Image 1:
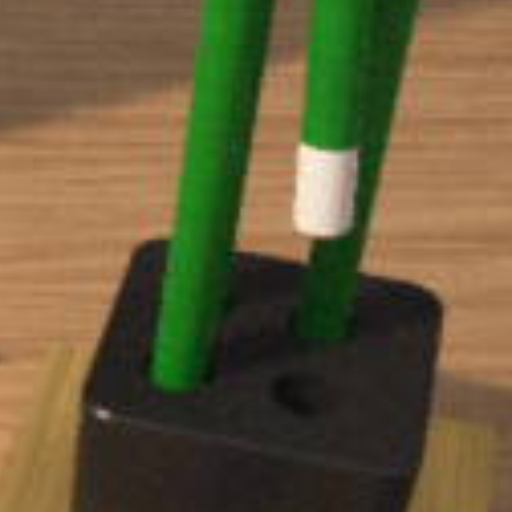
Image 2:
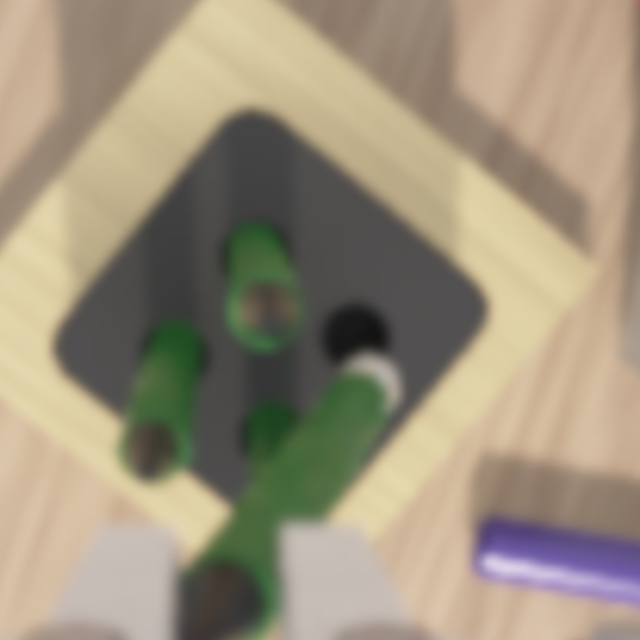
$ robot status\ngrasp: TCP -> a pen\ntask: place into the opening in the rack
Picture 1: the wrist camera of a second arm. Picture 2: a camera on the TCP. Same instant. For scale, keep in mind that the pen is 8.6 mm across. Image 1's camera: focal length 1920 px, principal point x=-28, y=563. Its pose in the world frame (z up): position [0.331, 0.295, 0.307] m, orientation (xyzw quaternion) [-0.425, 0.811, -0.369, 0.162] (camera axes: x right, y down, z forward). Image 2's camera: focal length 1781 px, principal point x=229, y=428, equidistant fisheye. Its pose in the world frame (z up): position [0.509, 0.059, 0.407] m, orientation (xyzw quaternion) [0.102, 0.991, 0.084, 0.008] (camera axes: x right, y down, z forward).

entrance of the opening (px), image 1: x=305, y=394
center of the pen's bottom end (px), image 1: x=321, y=229
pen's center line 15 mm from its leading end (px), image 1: x=330, y=135
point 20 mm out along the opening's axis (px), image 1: x=327, y=292
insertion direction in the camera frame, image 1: [-0.05, 0.74, 0.68]
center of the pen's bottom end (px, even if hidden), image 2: x=369, y=385
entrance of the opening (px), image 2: x=355, y=337
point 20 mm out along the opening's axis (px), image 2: x=364, y=353
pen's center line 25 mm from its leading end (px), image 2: x=351, y=412
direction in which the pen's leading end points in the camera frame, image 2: [0.17, -0.16, 0.97]
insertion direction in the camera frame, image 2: [0.00, -0.17, 0.99]
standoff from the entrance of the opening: 32.1 mm
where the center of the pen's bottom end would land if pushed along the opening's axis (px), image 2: x=354, y=357
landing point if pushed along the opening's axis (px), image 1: x=287, y=397
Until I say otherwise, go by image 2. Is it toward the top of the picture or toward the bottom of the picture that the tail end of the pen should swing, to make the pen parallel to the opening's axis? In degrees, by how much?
0 degrees
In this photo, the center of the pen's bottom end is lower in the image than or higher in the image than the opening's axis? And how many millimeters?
3.3 mm lower
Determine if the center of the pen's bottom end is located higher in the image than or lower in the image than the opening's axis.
lower
